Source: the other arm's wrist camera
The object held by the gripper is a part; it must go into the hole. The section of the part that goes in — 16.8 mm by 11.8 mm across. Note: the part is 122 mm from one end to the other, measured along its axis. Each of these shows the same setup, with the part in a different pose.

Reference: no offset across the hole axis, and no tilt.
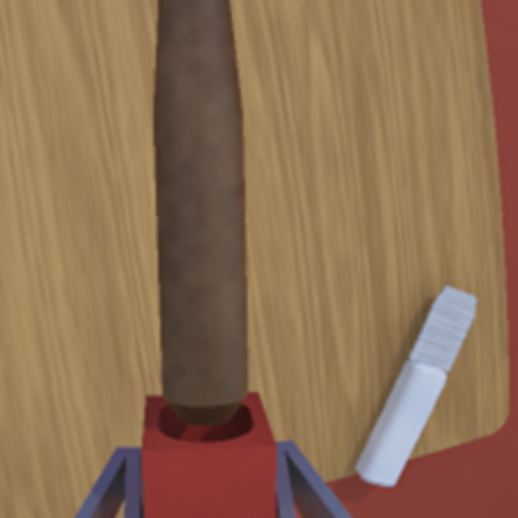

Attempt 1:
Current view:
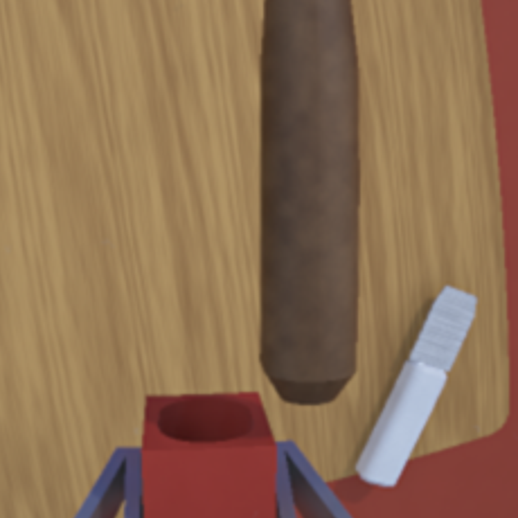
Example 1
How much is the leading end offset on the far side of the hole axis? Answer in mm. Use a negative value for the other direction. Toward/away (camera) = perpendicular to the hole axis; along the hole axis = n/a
-7.8
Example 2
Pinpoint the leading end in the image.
(306, 394)
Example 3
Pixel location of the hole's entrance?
(205, 418)
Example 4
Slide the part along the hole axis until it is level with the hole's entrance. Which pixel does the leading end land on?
(305, 437)
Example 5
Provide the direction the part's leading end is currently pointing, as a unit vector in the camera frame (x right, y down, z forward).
[0.00, 1.00, -0.01]

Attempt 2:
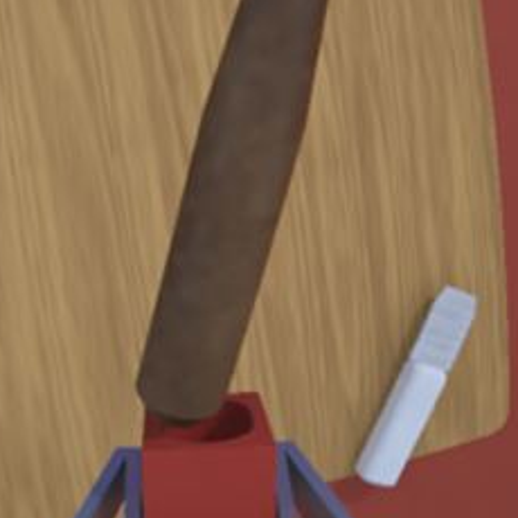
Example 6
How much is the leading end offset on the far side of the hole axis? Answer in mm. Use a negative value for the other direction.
-2.2
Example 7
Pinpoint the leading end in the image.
(176, 407)
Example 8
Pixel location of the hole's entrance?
(205, 418)
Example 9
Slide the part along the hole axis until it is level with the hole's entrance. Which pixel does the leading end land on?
(177, 425)
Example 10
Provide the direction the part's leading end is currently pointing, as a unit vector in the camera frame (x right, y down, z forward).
[-0.22, 0.93, 0.28]

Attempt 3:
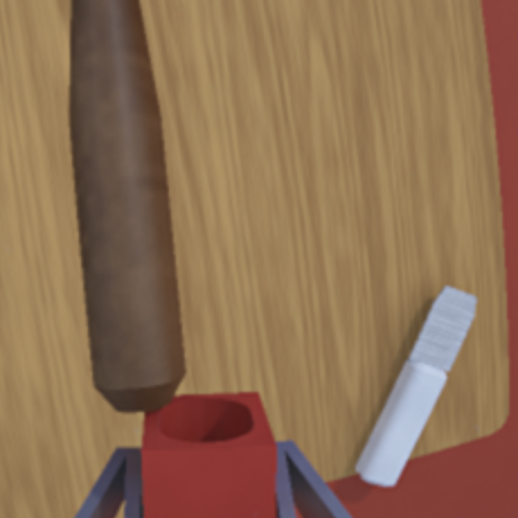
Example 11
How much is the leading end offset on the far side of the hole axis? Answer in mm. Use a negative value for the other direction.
3.7
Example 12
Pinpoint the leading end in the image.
(143, 405)
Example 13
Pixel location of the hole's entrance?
(205, 418)
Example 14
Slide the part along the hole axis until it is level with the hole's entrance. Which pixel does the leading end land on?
(143, 412)
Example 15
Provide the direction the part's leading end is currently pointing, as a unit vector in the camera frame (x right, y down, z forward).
[0.10, 0.99, -0.13]
